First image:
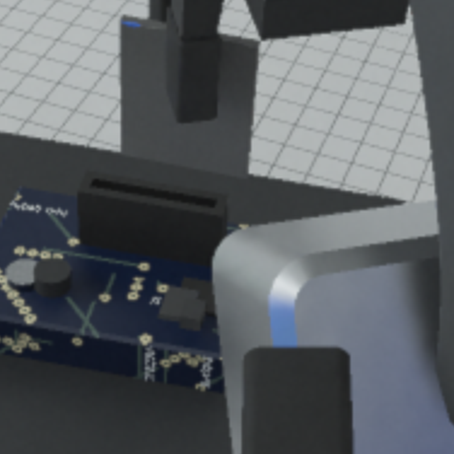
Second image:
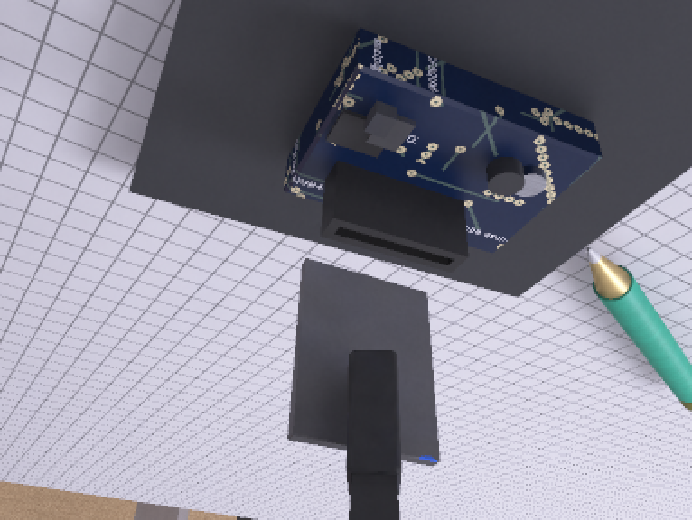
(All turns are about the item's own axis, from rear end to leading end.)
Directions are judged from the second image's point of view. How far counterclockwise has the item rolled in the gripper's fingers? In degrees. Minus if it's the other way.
-26.2
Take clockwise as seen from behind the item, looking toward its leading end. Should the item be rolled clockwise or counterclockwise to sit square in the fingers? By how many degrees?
counterclockwise, 26.2°
